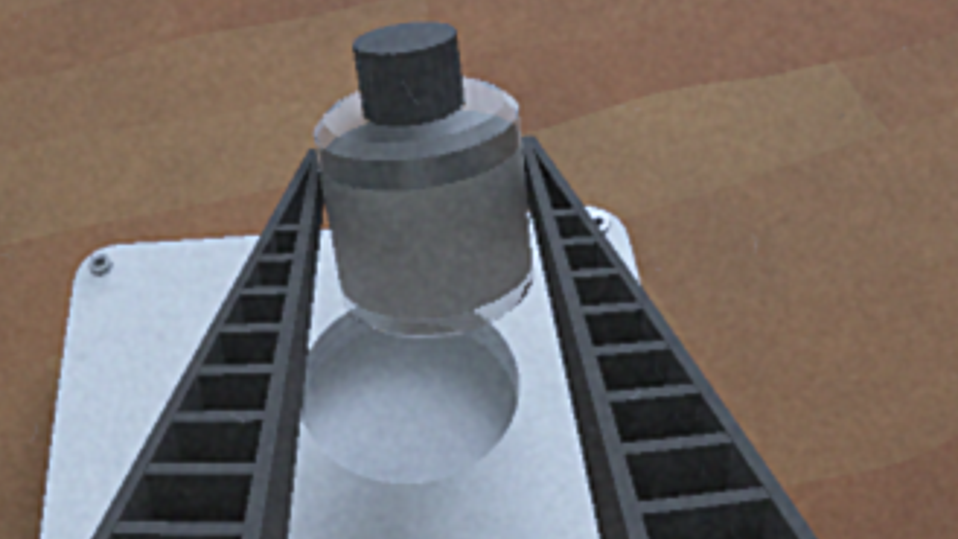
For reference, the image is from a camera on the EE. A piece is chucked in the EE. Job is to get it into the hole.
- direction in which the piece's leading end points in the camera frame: [0.14, 0.95, 0.28]
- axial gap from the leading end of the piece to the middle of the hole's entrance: 18.2 mm

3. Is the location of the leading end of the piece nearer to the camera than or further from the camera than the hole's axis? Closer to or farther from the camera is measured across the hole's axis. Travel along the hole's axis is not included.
further
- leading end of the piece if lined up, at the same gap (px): (403, 330)

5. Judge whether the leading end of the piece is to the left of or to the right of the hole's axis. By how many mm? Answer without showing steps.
right, 6.5 mm

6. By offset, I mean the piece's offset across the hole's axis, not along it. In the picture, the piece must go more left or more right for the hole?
More left
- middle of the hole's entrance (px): (408, 384)
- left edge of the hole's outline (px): (298, 390)
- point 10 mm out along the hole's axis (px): (406, 356)
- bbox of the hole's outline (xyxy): [298, 294, 519, 483]

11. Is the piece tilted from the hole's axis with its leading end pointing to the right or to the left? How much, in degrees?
right, 4°
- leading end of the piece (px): (439, 292)
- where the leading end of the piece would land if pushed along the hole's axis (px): (441, 348)

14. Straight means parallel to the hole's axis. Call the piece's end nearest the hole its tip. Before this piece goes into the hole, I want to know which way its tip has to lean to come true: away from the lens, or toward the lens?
Away from the lens
